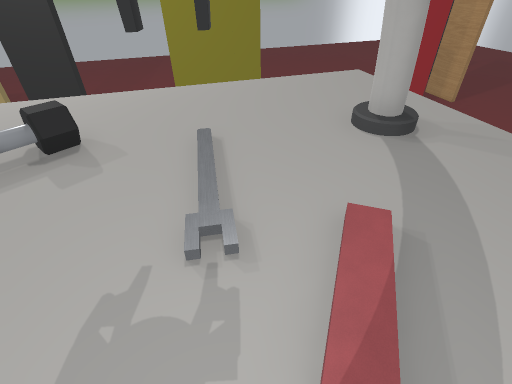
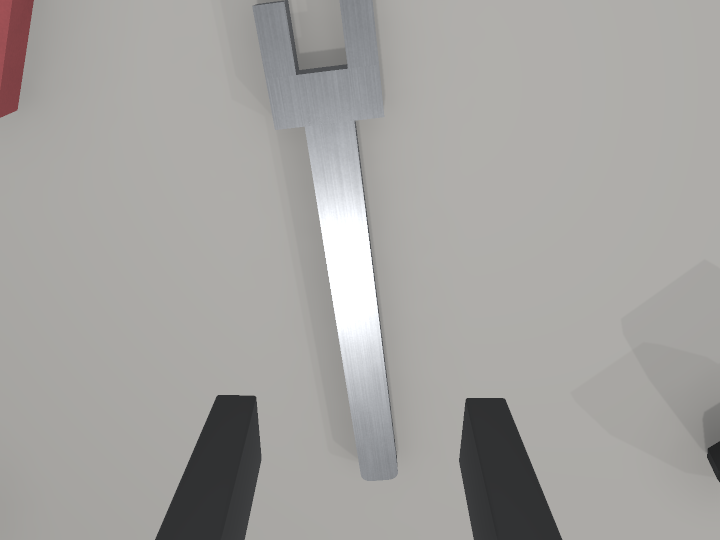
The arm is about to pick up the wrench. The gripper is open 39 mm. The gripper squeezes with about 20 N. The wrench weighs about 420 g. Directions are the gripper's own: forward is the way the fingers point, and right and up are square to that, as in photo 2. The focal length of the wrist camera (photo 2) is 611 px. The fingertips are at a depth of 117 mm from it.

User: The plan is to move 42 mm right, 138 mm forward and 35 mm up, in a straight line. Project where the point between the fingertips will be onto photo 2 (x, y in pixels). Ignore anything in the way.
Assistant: (478, 100)

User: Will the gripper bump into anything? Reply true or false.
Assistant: false

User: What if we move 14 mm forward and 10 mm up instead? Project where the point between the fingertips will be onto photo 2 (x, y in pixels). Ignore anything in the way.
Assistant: (361, 344)

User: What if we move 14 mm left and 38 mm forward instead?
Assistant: (305, 324)

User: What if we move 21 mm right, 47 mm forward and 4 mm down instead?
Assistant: (439, 322)

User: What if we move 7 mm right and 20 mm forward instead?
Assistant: (394, 367)

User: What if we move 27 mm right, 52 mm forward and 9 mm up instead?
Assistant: (467, 267)

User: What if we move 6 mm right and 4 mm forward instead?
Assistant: (390, 415)

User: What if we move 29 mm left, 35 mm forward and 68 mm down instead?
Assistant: (259, 526)
